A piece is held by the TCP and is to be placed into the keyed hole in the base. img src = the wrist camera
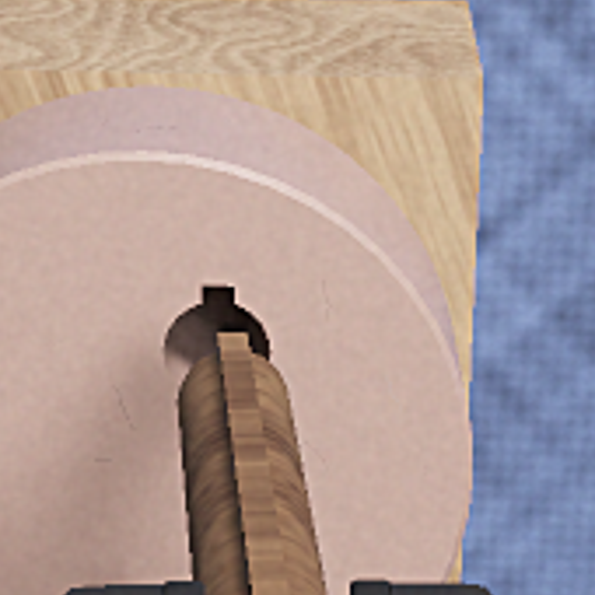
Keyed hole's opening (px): [216, 352]
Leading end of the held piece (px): [233, 401]
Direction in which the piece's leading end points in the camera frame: [-0.08, -0.34, 0.94]
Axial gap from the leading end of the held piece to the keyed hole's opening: 0.0213 m
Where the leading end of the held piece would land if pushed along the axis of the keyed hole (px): [236, 308]
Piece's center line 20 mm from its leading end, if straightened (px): [228, 506]
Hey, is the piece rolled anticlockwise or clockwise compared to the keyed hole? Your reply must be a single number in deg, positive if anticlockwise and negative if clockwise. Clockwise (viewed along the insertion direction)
1
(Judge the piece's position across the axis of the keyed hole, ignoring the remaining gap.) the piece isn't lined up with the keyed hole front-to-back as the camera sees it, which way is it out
forward, toward the camera
